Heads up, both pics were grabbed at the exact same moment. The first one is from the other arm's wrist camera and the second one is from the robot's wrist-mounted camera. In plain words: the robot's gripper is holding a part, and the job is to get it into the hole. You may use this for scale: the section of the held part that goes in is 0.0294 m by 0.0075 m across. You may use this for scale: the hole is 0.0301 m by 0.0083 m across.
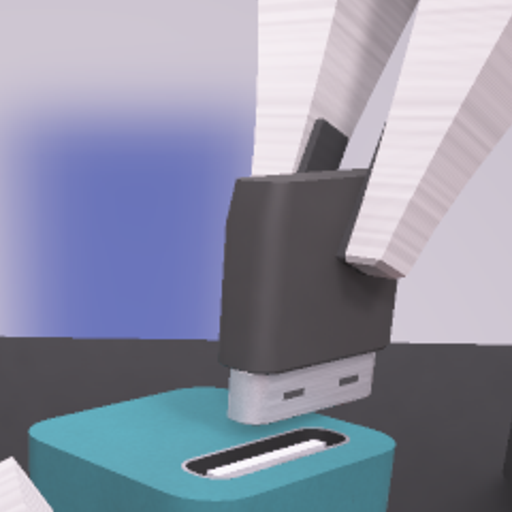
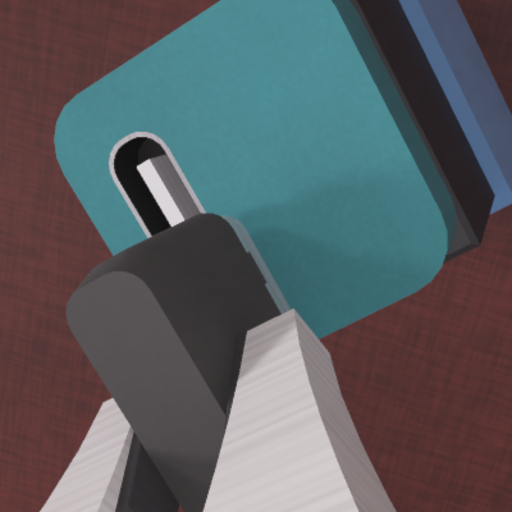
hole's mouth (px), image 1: (268, 451)
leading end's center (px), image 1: (300, 405)
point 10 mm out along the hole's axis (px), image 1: (274, 386)
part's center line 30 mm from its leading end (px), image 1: (319, 208)
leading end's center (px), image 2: (265, 314)
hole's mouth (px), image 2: (184, 239)
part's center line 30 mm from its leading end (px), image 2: (186, 392)
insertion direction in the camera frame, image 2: [0.18, -0.34, 0.92]
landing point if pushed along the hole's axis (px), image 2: (271, 308)
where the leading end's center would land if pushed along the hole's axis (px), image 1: (299, 424)

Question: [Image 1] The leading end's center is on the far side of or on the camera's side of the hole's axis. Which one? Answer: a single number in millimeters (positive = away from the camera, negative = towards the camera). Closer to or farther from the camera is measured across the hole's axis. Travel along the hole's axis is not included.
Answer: 14.9

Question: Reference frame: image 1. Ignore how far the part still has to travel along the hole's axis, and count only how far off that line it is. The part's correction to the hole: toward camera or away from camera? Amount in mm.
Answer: Toward camera, 14.9 mm.

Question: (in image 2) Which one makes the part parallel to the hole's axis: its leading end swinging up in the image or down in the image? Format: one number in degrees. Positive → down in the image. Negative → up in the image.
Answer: 0
